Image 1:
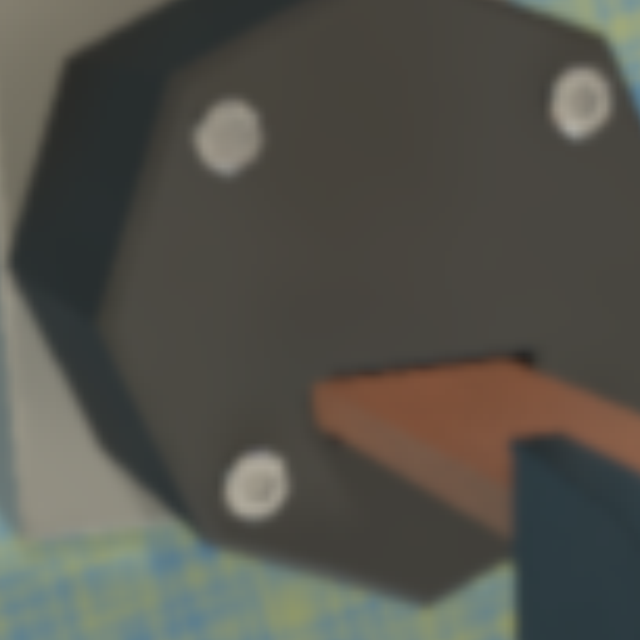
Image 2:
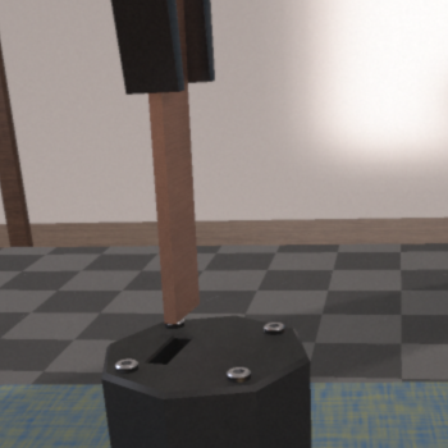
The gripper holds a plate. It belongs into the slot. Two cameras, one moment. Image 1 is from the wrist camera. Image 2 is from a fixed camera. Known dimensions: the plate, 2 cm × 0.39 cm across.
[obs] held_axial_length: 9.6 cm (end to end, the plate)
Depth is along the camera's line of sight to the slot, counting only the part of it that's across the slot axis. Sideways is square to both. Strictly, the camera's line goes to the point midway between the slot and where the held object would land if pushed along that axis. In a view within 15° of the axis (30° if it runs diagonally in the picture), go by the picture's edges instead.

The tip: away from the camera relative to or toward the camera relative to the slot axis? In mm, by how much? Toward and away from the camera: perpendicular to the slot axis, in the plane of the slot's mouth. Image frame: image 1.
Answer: toward, 7 mm
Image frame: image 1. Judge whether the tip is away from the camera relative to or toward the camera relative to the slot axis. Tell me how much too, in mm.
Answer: toward, 7 mm
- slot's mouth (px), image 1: (437, 394)
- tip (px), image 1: (411, 391)
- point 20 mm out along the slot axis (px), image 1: (510, 430)
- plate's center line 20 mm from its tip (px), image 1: (482, 425)
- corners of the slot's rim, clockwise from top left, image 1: (332, 376), (536, 351), (538, 411), (336, 437)
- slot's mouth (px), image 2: (170, 349)
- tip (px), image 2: (182, 313)
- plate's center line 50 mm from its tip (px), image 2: (172, 146)
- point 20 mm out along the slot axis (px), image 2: (164, 287)
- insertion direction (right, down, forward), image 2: [0.06, 0.91, 0.41]
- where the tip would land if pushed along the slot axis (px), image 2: (185, 342)
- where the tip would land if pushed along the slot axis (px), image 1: (379, 374)
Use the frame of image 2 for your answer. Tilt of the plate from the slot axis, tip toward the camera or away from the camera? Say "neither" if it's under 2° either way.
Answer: neither
